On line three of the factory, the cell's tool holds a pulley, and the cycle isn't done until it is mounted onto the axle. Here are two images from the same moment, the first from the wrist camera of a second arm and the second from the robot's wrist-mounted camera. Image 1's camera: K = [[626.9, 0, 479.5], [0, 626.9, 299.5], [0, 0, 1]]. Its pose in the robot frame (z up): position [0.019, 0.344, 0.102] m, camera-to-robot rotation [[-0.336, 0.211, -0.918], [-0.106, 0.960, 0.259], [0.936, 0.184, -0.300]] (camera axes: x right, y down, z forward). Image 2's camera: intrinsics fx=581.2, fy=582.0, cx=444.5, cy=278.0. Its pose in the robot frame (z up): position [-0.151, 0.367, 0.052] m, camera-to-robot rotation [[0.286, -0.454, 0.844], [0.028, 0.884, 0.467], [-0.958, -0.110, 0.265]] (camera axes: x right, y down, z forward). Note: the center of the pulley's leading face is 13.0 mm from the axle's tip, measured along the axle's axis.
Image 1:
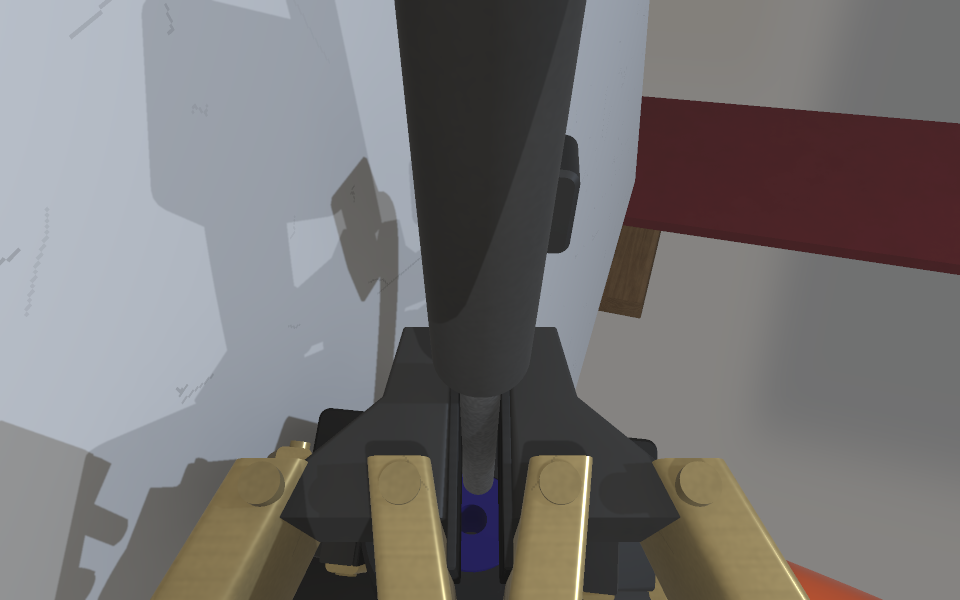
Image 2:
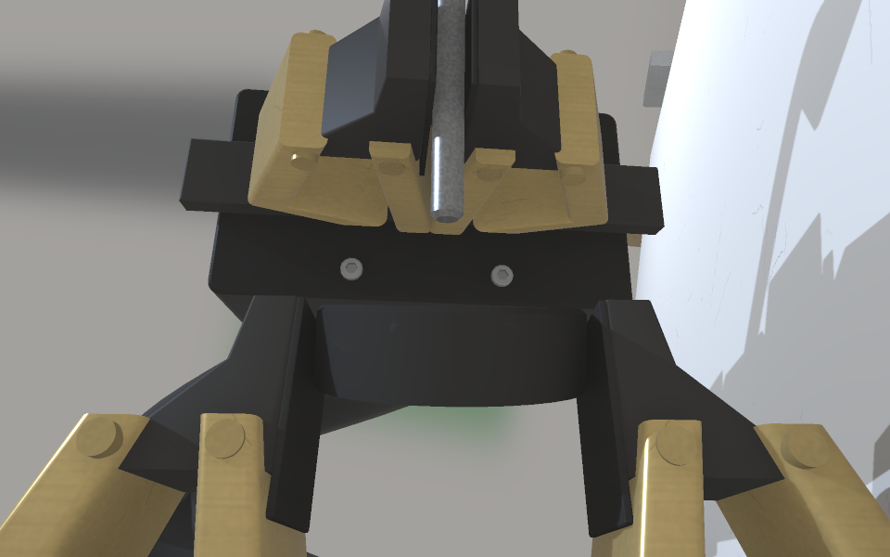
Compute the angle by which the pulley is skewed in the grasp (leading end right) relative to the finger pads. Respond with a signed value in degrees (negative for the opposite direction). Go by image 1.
0

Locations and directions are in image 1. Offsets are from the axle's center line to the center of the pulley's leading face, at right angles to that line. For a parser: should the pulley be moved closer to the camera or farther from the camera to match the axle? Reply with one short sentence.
It should be moved farther from the camera.

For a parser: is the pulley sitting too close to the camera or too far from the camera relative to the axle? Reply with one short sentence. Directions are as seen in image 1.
It is too close to the camera.

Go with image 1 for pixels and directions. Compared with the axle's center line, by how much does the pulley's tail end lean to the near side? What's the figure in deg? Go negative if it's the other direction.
10

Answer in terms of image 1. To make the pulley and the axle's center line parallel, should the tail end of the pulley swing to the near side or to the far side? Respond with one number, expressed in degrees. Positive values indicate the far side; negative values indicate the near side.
10

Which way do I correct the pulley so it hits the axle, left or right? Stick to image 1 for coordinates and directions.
right

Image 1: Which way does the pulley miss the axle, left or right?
left
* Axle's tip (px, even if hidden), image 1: (478, 481)
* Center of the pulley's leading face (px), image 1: (471, 519)
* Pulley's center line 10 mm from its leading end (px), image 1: (470, 542)
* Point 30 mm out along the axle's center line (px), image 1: (476, 528)
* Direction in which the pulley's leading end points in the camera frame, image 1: [0.02, -0.70, -0.72]
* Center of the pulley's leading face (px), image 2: (451, 306)
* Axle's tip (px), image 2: (447, 219)
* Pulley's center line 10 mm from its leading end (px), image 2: (450, 372)
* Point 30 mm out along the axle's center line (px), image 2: (444, 421)
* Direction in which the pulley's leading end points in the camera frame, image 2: [0.01, -1.00, 0.05]
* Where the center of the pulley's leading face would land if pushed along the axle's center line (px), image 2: (452, 225)
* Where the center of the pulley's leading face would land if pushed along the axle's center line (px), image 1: (471, 497)
